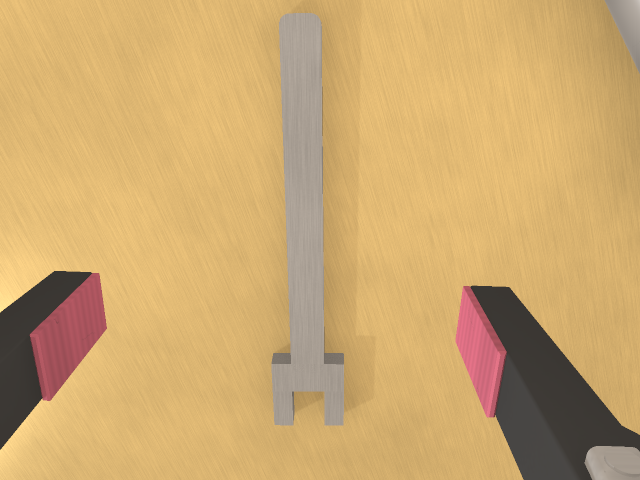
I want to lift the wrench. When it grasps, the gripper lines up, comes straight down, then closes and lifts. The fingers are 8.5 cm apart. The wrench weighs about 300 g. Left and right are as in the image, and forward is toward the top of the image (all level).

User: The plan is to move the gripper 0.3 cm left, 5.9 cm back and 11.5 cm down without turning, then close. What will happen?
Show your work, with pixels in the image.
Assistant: Open fingertips: [212, 297] and [386, 303]
Their height above the table: 0.6 cm
Way in: clear.
The fingers overlap it by 0.3 cm from their tips.
Width at the pads: 1.6 cm
Once gripped, the pads press on it head-on.
Weight: about 300 g
Center of mass: [306, 264], 1.8 cm horizontally from the middle of where it's gripped
The pads can hold that.
Answer: It's held firmly, and lifts cleanly.

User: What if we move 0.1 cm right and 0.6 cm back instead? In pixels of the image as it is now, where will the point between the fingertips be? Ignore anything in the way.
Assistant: [285, 329]

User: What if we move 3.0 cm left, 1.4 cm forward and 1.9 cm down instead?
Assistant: [172, 224]

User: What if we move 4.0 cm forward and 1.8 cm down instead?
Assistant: [282, 126]

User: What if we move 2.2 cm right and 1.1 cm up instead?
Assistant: [374, 331]
